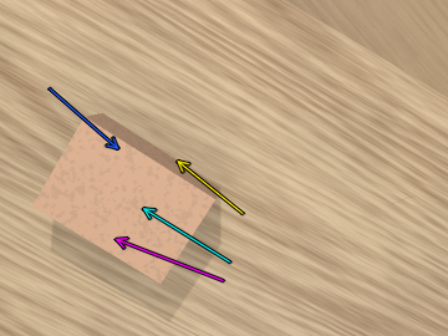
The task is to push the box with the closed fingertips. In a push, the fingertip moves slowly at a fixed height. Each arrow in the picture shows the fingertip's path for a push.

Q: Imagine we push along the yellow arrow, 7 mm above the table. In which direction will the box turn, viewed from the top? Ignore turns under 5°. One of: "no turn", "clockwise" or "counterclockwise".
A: counterclockwise
